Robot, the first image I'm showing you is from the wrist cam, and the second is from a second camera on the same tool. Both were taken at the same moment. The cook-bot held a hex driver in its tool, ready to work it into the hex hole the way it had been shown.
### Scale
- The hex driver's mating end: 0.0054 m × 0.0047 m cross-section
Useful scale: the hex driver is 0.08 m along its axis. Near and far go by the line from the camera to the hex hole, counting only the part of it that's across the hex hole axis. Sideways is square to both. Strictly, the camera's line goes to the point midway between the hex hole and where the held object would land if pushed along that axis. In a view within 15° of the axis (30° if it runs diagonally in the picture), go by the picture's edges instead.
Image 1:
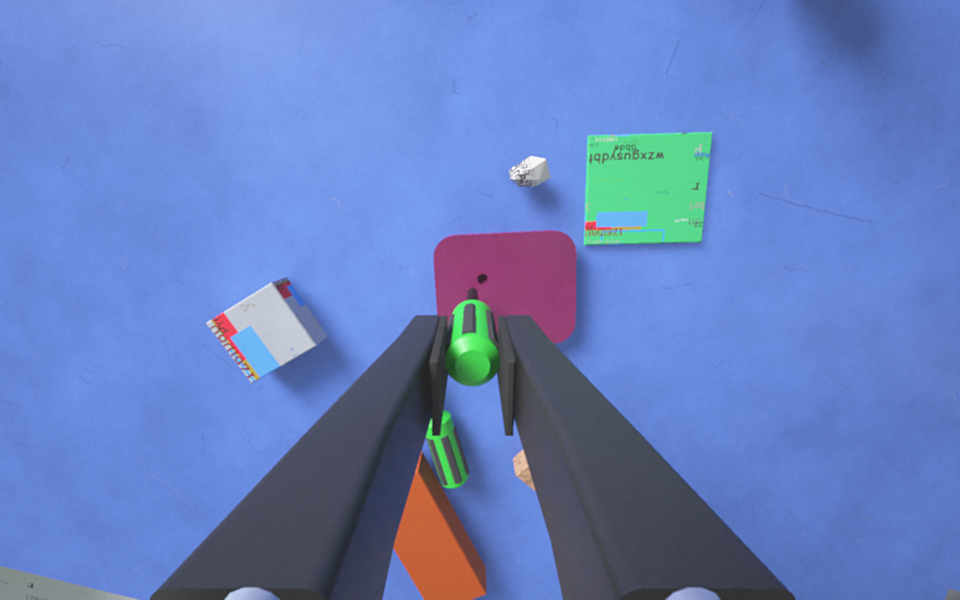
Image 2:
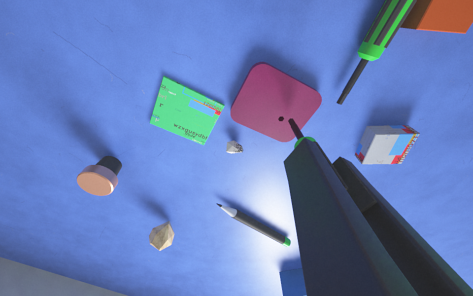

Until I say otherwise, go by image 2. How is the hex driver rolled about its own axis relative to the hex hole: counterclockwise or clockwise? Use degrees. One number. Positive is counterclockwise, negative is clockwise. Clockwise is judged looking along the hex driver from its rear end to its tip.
-3
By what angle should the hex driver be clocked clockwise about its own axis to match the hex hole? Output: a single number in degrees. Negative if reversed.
-3
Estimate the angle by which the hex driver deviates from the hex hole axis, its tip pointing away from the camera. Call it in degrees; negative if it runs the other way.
1
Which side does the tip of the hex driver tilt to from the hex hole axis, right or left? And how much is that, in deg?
2 deg left
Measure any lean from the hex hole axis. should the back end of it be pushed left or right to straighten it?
left
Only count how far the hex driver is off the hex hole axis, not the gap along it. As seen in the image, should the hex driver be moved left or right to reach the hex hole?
Left
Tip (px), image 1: [472, 292]
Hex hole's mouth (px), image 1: [482, 279]
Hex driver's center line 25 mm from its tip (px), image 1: [472, 308]
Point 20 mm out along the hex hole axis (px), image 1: [483, 287]
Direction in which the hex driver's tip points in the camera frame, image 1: [0.00, -0.25, 0.97]
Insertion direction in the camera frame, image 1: [0.00, -0.21, 0.98]
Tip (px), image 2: [290, 120]
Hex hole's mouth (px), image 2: [281, 118]
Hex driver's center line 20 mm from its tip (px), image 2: [297, 131]
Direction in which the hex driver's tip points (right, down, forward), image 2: [0.00, -0.55, 0.84]
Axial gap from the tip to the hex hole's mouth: 7.6 mm
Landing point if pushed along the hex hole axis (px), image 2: [288, 116]
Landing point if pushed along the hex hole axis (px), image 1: [472, 289]
